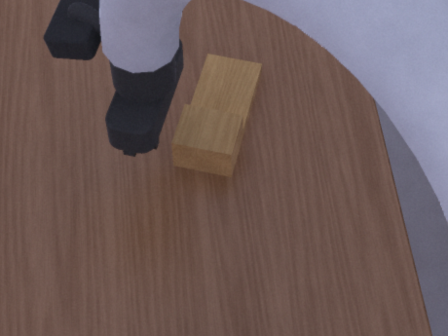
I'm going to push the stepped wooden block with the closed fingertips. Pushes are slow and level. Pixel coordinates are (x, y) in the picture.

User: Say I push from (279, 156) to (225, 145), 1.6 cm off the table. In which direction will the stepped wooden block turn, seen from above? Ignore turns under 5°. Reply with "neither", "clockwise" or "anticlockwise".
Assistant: clockwise
